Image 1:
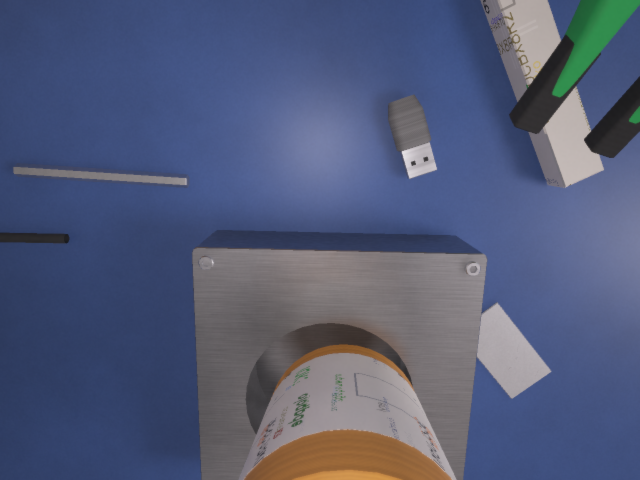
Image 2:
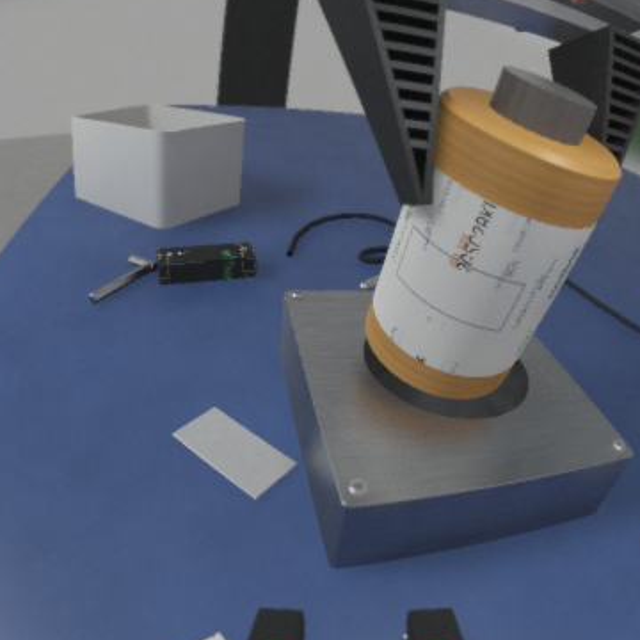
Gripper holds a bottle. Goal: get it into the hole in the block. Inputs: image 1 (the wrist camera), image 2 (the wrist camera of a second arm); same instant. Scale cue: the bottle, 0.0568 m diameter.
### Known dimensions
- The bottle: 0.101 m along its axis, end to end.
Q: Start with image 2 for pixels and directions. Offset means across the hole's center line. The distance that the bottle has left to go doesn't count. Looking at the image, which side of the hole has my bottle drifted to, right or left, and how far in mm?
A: Left, 5.8 mm
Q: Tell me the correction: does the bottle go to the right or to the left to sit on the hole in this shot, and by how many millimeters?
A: To the right, 5.8 millimeters
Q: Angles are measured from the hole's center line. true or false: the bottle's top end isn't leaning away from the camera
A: true
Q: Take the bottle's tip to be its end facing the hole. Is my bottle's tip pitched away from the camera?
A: Yes.
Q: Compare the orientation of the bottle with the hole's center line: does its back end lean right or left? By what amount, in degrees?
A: Right, 8°
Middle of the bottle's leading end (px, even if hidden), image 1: (344, 417)
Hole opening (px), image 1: (329, 401)
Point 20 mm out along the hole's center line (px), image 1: (331, 434)
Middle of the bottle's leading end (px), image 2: (437, 343)
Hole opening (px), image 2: (448, 360)
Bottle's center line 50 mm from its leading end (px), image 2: (488, 233)
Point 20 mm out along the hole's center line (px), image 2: (461, 316)
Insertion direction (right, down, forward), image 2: [-0.14, 0.83, 0.54]
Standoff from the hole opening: 6.6 mm
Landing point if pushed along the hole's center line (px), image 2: (433, 357)
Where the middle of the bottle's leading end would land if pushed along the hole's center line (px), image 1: (343, 407)
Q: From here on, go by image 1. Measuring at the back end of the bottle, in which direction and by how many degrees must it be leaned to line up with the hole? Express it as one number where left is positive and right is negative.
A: -2°
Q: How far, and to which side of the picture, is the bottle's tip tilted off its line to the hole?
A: 2° to the right
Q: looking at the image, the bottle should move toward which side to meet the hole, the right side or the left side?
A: the left side
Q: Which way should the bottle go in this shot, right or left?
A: It should go left.
